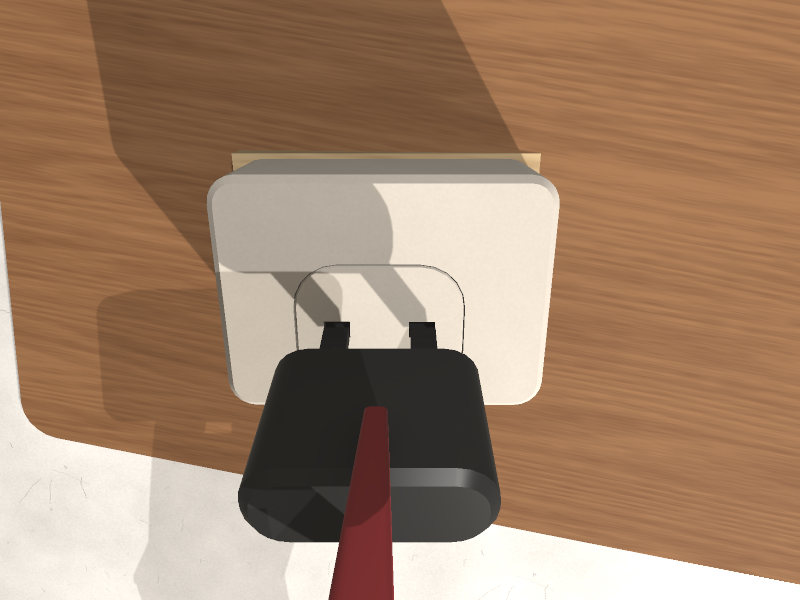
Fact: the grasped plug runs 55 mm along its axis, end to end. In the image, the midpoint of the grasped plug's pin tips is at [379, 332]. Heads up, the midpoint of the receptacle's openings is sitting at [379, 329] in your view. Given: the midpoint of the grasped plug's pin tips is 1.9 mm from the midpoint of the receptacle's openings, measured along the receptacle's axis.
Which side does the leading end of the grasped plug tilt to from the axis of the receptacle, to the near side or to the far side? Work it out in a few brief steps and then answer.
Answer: If it were straight, the grasped plug would be seen about 25° from end-on
It's seen about 35° from end-on
Its tail end leans 35 - 25 = 10° to the far side, so its leading end points to the near side
Final answer: Near side

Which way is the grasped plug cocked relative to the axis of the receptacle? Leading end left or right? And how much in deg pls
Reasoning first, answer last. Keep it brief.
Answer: Leading end at [379, 332]
20 mm back along its center line: [376, 383]
If it were straight, that would be at [376, 369]
The difference has a component of 1.8 px right
At about 4.46 px/mm, that's 1.8 / 4.46 = 0.4 mm
Its tail end leans asin(0.4 / 20) = 1° that way, so its leading end points left
Final answer: Left, 1 degree

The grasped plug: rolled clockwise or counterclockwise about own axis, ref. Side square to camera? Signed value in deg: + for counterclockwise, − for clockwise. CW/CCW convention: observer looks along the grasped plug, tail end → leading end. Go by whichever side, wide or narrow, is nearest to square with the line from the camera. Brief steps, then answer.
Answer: Across its leading end, its midline runs from [324, 332] to [435, 332]
Square to the camera, that would run from [324, 329] to [434, 335]
So it's rolled about 4° counterclockwise
Final answer: 4

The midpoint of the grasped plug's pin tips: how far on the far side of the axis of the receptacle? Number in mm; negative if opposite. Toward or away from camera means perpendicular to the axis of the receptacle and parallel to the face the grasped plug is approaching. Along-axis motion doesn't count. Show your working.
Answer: Leading end at [379, 332], receptacle at [379, 329]
Gap along the axis ≈ 1.9 mm
Pushed straight in, it lands at [380, 329]
Its miss has a component of 0.0 px to the far side
Scale that way ≈ 3.53 px/mm
Offset = 0.0 / 3.53 = 0.0 mm
Final answer: 0.0

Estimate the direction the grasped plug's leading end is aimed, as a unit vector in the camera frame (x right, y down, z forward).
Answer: [0.00, -0.52, 0.85]
